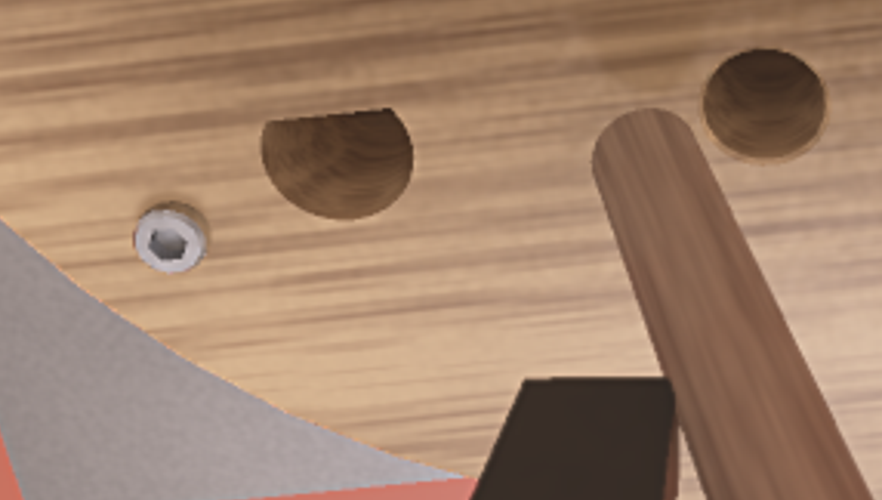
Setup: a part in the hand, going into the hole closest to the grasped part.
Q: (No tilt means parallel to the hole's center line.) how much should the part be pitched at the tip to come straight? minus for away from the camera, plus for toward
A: +2°
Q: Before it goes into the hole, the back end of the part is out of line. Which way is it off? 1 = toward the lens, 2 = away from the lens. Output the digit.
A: 1
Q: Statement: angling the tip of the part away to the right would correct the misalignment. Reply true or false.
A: true
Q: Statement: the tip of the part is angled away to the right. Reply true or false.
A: false
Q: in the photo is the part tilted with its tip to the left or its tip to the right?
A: left
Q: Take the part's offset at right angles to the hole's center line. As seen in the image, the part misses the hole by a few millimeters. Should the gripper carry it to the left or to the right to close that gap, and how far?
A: To the right, 6.4 mm
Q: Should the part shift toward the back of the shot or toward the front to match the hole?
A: Toward the front
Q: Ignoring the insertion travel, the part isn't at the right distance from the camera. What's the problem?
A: It's too far from the camera.
